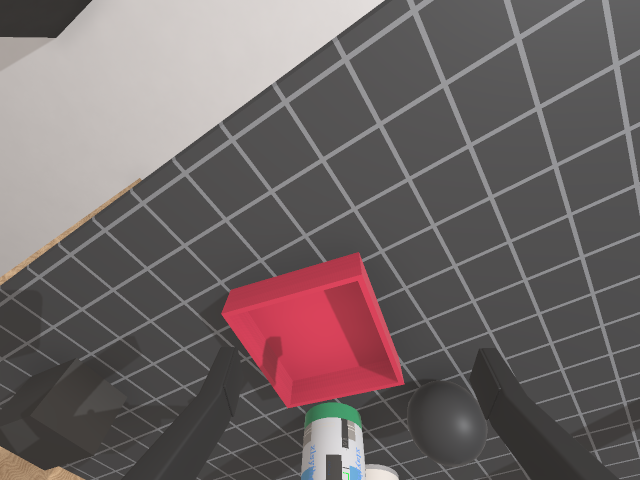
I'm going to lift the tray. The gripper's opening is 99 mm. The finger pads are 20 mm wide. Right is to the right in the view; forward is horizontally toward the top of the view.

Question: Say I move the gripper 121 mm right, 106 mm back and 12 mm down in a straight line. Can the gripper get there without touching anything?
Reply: Yes.
